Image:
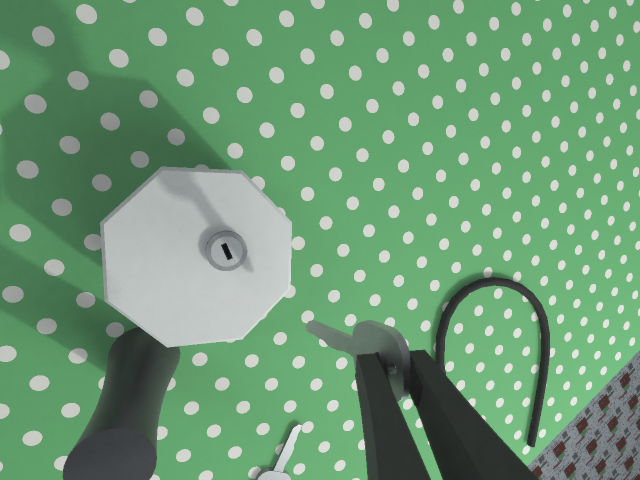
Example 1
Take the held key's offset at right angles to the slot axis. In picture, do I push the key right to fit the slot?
No

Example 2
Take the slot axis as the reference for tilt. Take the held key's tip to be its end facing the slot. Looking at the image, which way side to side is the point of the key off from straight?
Left

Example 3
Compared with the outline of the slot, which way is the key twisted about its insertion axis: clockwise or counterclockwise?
It's twisted clockwise.

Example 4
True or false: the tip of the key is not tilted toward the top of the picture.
True

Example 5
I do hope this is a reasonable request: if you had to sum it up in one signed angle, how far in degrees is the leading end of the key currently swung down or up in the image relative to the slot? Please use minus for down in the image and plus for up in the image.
-6°

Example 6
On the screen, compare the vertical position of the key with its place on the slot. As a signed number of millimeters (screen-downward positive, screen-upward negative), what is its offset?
+31 mm

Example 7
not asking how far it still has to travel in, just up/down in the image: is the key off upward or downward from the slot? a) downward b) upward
a

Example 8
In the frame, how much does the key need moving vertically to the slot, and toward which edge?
31 mm, toward the top edge
